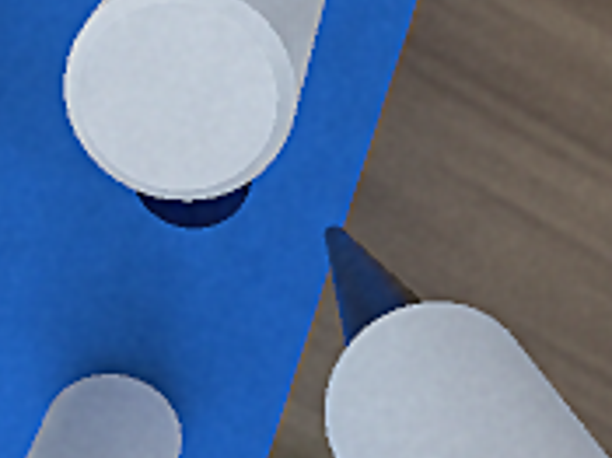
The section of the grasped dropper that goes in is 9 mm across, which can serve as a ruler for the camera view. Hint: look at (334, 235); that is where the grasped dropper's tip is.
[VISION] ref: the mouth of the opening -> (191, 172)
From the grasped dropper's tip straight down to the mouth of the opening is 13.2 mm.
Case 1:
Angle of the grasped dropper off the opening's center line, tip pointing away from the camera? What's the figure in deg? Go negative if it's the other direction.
11

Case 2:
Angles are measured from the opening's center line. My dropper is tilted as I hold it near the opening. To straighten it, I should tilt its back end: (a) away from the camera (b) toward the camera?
a

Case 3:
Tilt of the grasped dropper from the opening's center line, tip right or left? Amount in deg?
left, 9°

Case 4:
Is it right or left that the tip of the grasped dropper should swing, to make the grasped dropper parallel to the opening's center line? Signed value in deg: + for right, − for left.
9
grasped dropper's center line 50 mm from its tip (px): (444, 429)
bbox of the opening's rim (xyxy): [131, 115, 251, 228]
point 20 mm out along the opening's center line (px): (158, 256)
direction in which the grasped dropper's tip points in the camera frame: [-0.22, -0.13, 0.97]
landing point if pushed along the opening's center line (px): (343, 181)
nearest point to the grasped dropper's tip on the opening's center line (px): (170, 225)
